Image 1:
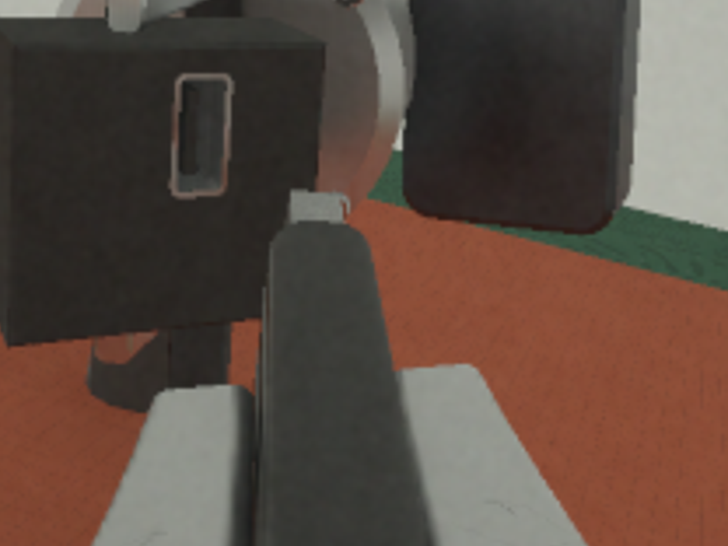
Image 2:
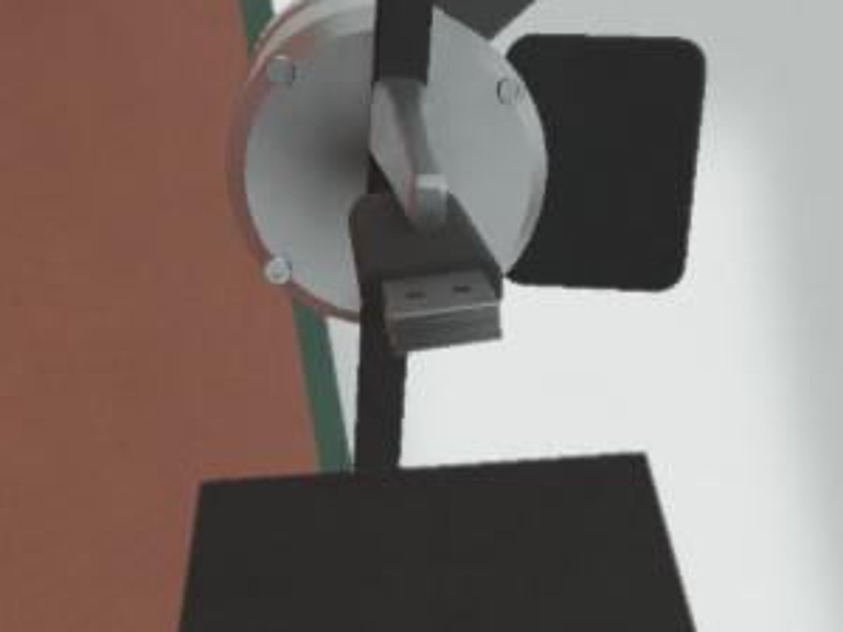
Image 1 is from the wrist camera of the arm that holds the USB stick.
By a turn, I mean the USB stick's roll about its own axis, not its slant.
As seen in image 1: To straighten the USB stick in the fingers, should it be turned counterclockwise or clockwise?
counterclockwise
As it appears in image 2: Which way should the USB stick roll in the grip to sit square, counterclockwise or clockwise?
clockwise
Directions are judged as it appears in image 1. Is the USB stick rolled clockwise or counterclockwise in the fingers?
clockwise
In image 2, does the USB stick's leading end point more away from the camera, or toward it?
toward
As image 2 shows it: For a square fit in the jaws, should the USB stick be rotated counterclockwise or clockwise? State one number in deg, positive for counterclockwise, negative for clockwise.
-10
